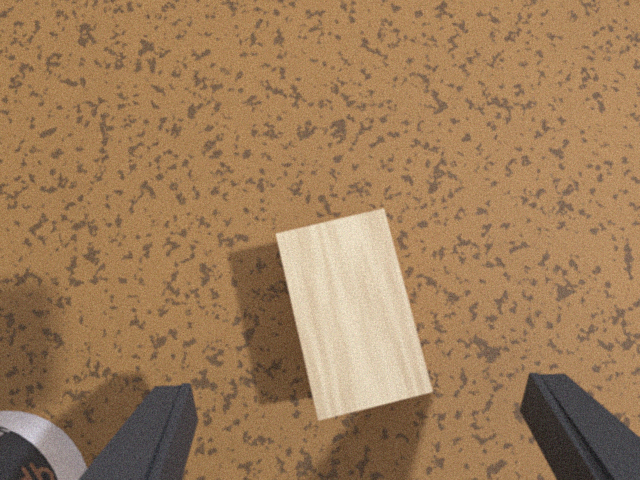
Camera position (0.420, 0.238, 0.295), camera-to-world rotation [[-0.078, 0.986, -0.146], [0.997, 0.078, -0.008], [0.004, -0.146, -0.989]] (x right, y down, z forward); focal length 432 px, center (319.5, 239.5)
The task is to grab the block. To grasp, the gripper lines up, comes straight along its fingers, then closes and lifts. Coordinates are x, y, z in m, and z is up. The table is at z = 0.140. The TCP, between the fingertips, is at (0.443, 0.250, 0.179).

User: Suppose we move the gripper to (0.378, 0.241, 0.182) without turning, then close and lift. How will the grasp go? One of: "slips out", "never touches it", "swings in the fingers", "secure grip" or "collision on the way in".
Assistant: never touches it
